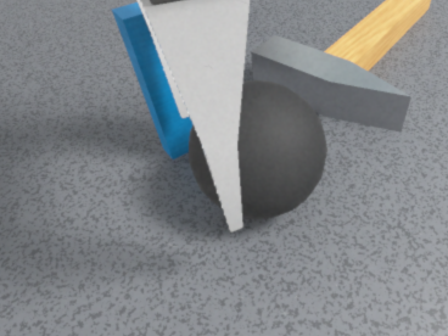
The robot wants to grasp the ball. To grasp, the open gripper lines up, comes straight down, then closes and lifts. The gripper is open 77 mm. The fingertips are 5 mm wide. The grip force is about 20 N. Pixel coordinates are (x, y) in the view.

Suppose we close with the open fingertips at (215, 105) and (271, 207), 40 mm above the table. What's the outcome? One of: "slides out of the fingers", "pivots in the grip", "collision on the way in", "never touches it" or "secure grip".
secure grip
